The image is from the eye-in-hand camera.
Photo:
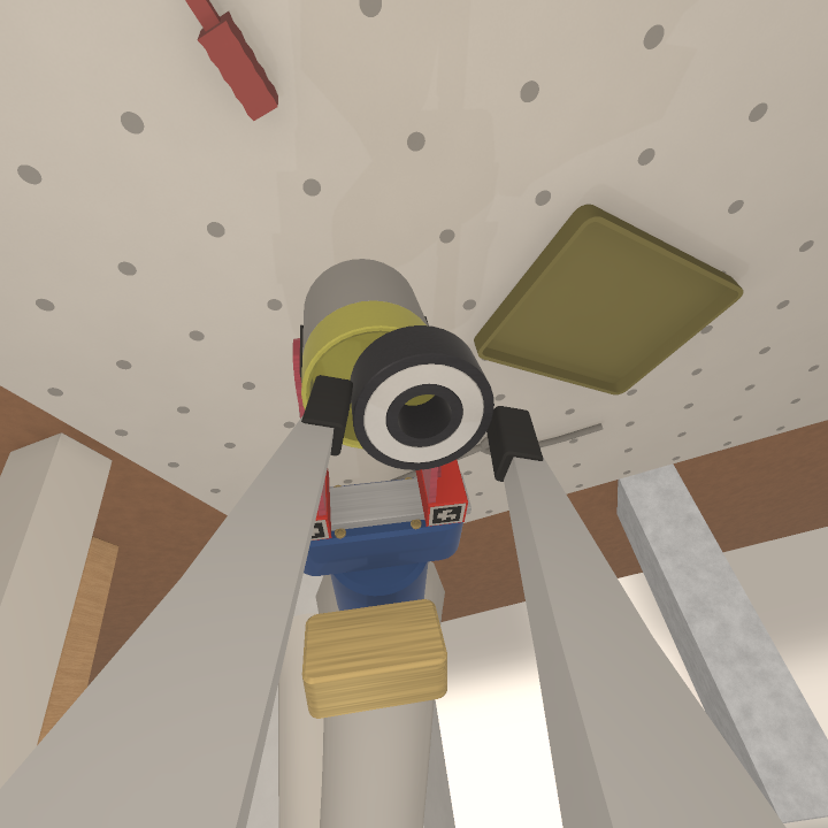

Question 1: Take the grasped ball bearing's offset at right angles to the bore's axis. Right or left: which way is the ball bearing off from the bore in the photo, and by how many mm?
Right, 10.4 mm

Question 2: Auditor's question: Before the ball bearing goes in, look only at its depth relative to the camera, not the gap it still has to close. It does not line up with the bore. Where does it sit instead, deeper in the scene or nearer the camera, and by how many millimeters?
Nearer the camera, 0.8 mm

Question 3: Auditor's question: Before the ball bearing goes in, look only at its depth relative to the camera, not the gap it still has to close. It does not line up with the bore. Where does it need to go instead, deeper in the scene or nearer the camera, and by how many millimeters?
Deeper in the scene, 0.8 mm

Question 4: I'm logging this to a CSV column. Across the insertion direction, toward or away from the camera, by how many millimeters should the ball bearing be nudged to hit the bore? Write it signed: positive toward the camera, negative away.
-0.8
